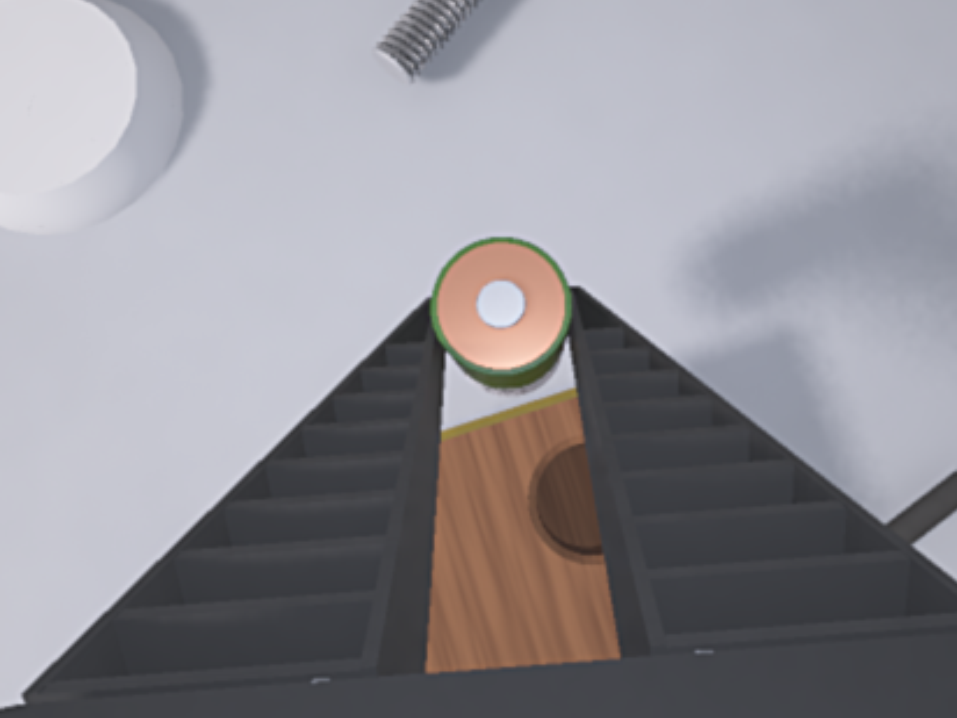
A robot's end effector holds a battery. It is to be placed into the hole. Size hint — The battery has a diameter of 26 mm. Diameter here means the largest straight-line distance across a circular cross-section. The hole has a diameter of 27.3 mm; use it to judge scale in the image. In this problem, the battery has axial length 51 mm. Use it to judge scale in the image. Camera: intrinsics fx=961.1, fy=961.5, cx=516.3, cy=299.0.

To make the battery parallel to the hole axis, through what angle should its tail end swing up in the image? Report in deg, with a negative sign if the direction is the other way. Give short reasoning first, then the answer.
Tip at (509, 341)
50 mm back along its center line: (501, 304)
If it were straight, that would be at (502, 305)
The difference has a component of 0.6 px up in the image
At about 5.37 px/mm, that's 0.6 / 5.37 = 0.1 mm
Its tail end leans asin(0.1 / 50) = 0° that way
Final answer: 0
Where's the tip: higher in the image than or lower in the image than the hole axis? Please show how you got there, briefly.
Tip at (509, 341), hole at (591, 498)
Gap along the axis ≈ 15.7 mm
Pushed straight in, it lands at (510, 349)
Its miss has a component of 149.2 px up in the image
Scale that way ≈ 4.08 px/mm
Offset = 149.2 / 4.08 = 36.6 mm
Final answer: higher
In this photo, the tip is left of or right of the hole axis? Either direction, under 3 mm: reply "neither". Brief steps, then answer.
Tip at (509, 341), hole at (591, 498)
Gap along the axis ≈ 15.7 mm
Pushed straight in, it lands at (510, 349)
Its miss has a component of 80.2 px left
Scale that way ≈ 4.05 px/mm
Offset = 80.2 / 4.05 = 19.8 mm
Final answer: left
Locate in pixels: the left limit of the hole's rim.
(536, 498)
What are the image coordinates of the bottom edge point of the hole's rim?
(592, 556)
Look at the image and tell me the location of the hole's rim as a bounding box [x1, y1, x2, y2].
[536, 442, 647, 556]
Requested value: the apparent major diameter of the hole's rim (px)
114
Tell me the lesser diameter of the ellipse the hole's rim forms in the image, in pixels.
111
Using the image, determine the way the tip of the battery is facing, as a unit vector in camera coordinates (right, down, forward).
[0.02, 0.18, 0.98]
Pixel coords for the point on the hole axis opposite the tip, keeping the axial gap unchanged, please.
(595, 500)
